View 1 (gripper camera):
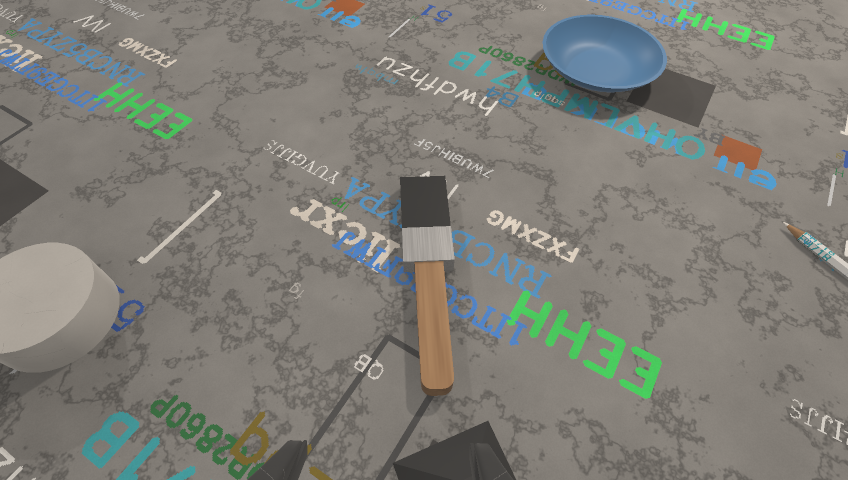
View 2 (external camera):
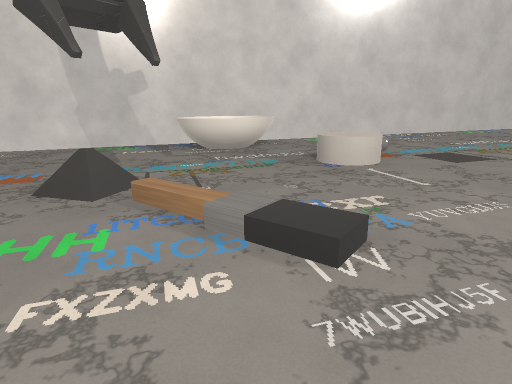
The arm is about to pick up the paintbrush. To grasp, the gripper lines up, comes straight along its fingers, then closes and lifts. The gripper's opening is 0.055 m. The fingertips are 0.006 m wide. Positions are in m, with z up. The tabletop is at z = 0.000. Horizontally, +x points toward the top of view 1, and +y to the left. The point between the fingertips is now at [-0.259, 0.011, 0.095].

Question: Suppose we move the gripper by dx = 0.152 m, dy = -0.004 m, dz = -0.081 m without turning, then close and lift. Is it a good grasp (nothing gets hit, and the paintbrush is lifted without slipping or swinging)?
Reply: No
